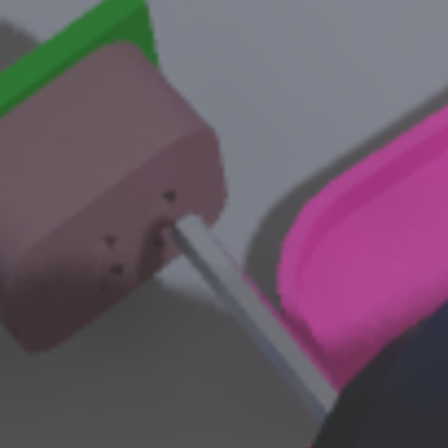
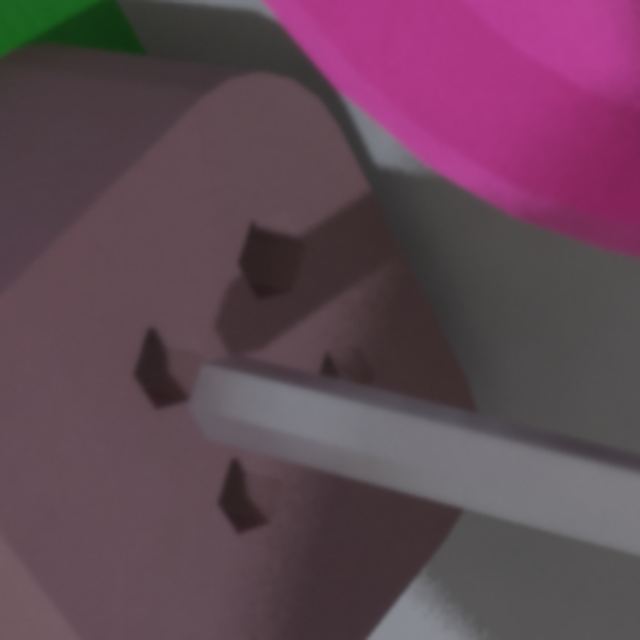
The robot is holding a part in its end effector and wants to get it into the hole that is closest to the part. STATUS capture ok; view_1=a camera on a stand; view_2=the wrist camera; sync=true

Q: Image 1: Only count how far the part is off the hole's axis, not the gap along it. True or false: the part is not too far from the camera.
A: True

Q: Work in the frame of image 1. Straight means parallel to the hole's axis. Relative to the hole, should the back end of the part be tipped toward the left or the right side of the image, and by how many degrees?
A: Toward the right side, 3 degrees

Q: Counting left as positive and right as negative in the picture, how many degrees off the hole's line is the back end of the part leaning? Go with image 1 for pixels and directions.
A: 3°
